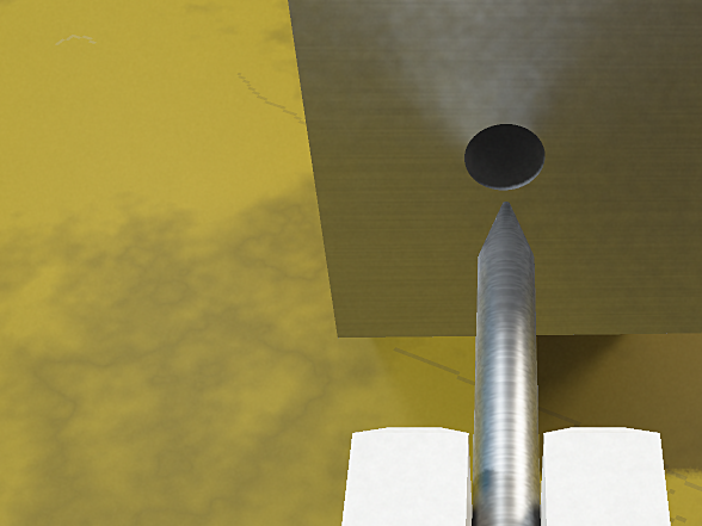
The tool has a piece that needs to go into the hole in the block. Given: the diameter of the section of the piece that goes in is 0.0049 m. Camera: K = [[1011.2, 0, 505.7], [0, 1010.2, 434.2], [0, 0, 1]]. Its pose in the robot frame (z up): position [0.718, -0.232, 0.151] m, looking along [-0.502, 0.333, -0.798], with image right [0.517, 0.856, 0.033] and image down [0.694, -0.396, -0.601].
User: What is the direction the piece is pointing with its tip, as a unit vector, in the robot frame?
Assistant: [-0.86, 0.52, 0.00]
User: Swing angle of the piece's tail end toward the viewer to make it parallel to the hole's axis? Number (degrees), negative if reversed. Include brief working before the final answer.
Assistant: If it were straight, the piece would be seen about 40° from end-on
It's seen about 40° from end-on
Its tail end leans 40 - 40 = 0°
Final answer: 0
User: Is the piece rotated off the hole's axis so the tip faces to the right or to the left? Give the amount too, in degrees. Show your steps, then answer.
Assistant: Tip at x=506, y=204
30 mm back along its center line: x=506, y=476
If it were straight, that would be at x=525, y=477
The difference has a component of 19.4 px to the left
At about 13.73 px/mm, that's 19.4 / 13.73 = 1.4 mm
Its tail end leans asin(1.4 / 30) = 3° that way, so its tip points to the right
Final answer: right, 3 deg
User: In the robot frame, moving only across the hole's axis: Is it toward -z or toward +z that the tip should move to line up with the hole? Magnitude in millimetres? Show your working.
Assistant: Move to the right ≈ 0.2 mm, along [0.47, 0.88, 0.09]
Move away from the viewer ≈ -2.7 mm, along [0.04, 0.08, -1.00]
z: 0.2 × 0.09 + -2.7 × -1.0 = 2.7 mm
Final answer: +z, 2.7 mm
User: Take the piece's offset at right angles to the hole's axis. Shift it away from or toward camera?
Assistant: Toward
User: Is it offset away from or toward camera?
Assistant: Away
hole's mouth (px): x=504, y=158
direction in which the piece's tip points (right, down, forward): [0.00, -0.80, 0.60]
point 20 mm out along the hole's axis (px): x=516, y=319
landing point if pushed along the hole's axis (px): x=504, y=182
